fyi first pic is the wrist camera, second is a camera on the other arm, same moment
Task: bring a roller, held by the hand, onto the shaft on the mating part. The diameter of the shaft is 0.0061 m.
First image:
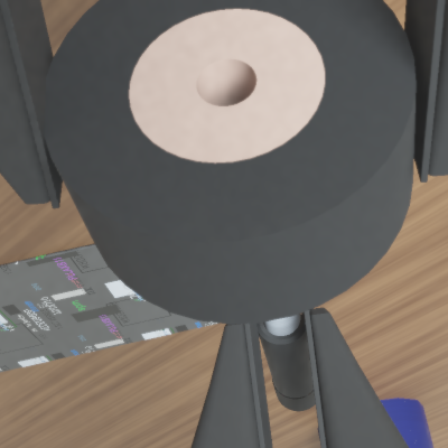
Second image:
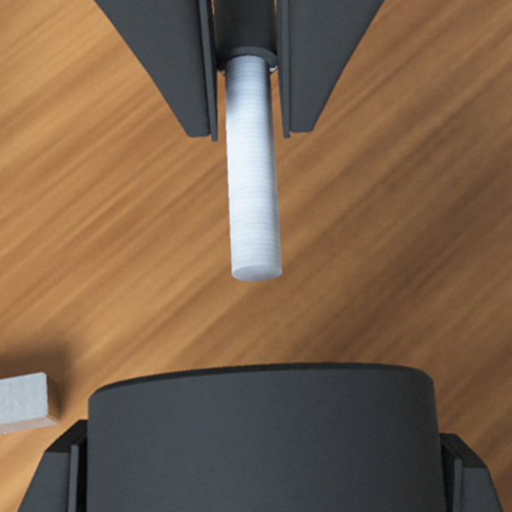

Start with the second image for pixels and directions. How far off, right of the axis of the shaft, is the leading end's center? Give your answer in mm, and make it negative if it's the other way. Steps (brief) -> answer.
Leading end at (262, 386), shaft at (257, 273)
Gap along the axis ≈ 13.7 mm
Pushed straight on, it lands at (256, 273)
Its miss has a component of 0.5 px left
Scale that way ≈ 8.29 px/mm
Offset = 0.5 / 8.29 = 0.1 mm
Final answer: -0.1
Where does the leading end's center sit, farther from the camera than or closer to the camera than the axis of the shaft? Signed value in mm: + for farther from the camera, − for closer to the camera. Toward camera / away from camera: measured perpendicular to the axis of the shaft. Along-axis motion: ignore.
0.0
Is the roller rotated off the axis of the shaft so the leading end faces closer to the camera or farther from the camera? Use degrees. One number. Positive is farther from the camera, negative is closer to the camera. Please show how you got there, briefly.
If it were straight, the roller would be seen about 79° from end-on
It's seen about 84° from end-on
Its rear end leans 84 - 79 = 5° farther from the camera, so its leading end points closer to the camera
Final answer: -5
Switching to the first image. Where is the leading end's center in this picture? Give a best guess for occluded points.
(248, 181)
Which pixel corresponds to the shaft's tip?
(261, 234)
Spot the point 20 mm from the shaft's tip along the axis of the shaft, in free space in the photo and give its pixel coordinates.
(241, 153)
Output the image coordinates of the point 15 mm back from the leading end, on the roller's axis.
(230, 99)
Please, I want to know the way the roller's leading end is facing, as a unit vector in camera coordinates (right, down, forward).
[0.08, 0.46, 0.88]
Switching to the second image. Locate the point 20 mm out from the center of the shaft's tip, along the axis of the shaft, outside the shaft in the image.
(265, 442)
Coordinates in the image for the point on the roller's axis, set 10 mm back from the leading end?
(266, 476)
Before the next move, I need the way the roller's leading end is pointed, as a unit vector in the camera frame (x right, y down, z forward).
[-0.06, -0.96, 0.29]
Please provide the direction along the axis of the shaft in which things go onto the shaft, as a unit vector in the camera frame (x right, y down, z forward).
[-0.06, -0.93, 0.37]
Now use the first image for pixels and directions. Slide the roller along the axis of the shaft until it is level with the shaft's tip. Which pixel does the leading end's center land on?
(261, 234)
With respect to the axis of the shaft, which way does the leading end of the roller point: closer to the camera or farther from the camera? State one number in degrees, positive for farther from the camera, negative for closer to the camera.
-5
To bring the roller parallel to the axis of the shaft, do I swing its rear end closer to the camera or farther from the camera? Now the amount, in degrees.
Closer, 5 degrees
